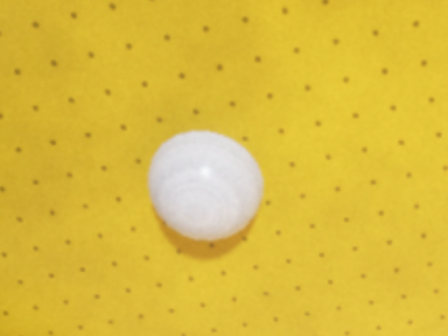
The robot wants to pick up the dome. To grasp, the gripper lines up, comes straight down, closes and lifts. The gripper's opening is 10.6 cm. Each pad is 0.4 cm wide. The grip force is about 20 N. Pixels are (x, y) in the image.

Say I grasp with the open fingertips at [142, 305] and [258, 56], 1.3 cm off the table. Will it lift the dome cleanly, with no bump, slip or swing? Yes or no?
No
